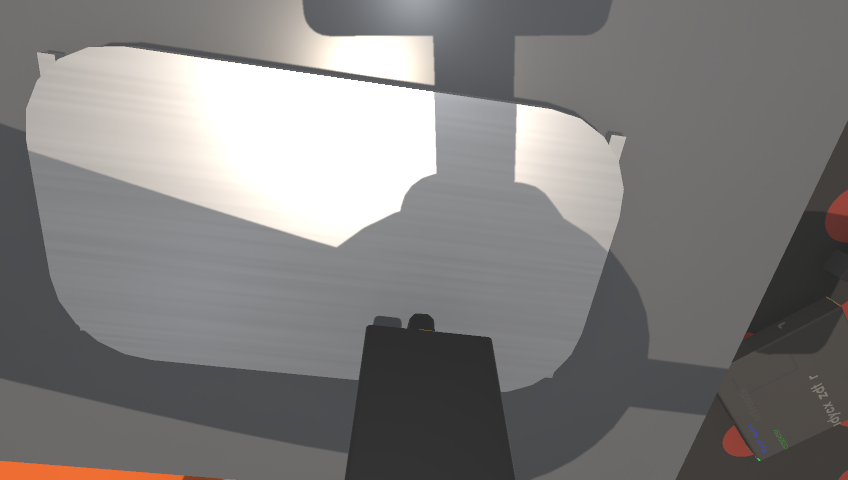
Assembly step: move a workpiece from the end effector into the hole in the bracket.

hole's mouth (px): [387, 326]
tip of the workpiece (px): [421, 318]
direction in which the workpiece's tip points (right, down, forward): [0.00, -0.53, 0.85]
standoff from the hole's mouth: 4 mm
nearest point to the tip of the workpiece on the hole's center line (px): [386, 336]
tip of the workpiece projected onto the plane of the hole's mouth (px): [420, 308]
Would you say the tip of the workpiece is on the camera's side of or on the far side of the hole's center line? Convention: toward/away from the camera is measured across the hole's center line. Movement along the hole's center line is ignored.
camera's side
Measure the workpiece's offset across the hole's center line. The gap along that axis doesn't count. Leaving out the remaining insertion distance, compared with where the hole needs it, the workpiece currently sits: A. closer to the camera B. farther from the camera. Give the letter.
A
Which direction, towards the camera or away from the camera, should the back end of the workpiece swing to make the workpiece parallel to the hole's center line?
towards
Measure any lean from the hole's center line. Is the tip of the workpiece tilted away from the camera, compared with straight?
No
